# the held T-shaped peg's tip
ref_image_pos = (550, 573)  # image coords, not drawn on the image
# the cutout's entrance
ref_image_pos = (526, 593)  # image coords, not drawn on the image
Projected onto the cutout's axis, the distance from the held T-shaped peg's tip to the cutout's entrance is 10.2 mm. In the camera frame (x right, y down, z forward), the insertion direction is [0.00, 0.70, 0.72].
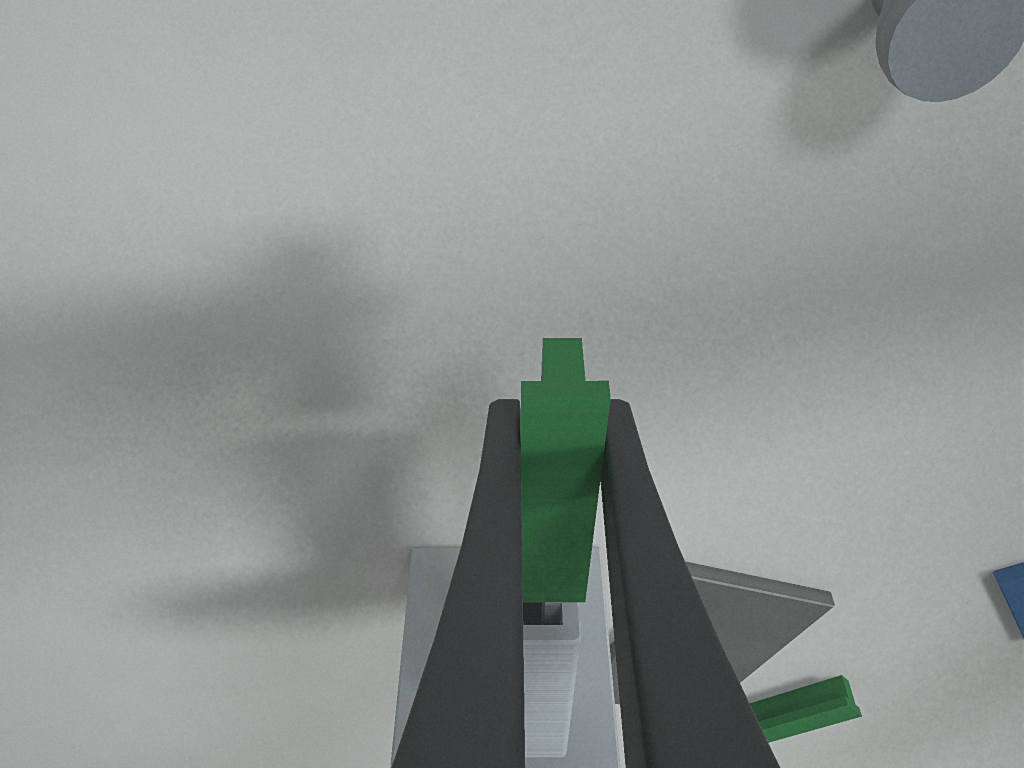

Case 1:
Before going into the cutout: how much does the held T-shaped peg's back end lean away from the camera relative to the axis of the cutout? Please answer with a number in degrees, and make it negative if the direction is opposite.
0
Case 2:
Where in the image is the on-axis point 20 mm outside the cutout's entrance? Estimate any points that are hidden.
(527, 544)
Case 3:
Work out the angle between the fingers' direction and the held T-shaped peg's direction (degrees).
88
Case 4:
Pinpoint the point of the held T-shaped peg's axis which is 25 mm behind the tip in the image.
(555, 505)
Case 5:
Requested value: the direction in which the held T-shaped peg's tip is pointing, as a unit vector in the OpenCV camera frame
[0.00, 0.70, 0.72]
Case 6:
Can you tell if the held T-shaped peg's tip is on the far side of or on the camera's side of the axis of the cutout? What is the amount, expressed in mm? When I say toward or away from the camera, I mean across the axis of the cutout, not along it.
0.8 mm to the camera's side
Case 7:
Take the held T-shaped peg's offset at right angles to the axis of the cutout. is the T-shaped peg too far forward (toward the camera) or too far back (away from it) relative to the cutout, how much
too far forward, 0.8 mm
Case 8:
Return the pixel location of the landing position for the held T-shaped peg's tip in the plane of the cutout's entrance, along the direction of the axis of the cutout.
(549, 597)
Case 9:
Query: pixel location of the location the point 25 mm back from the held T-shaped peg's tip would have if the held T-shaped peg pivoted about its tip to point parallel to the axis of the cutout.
(555, 505)
